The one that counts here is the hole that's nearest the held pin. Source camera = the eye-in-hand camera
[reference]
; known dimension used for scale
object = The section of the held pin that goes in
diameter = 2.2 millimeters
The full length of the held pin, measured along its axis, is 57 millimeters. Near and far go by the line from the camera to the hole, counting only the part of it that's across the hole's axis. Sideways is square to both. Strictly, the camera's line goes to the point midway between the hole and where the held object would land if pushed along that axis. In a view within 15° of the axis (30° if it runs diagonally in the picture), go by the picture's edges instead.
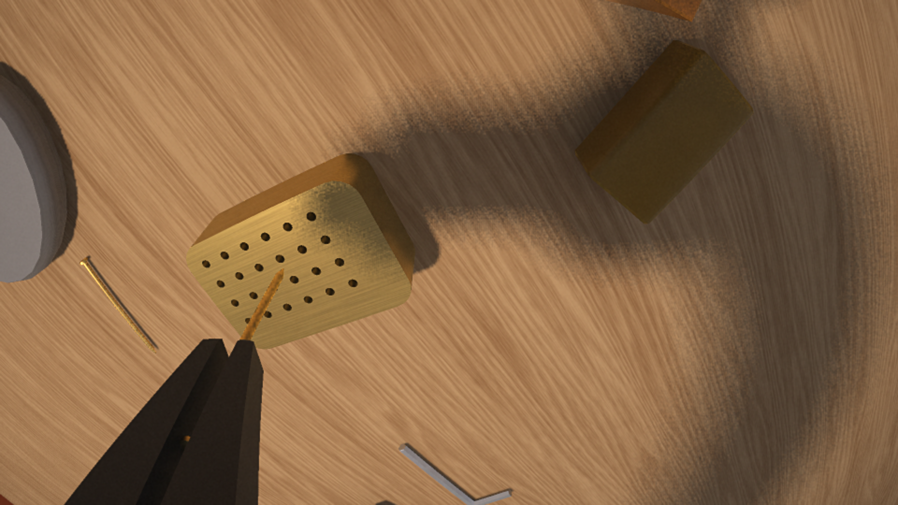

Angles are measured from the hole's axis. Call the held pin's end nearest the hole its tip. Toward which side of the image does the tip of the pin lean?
Right

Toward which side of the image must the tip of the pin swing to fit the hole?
Left

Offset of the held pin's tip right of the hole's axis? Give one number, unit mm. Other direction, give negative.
-0.5

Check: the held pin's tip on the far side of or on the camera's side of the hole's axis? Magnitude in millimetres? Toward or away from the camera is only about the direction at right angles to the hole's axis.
far side, 0.6 mm
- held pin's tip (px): (283,268)
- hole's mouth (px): (311,216)
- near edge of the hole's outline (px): (313,212)
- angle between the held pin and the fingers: 2.5°
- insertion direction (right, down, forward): [0.00, -0.53, 0.85]
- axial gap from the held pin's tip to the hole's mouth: 27.8 mm
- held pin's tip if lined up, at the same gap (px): (285,267)
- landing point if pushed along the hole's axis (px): (309,217)
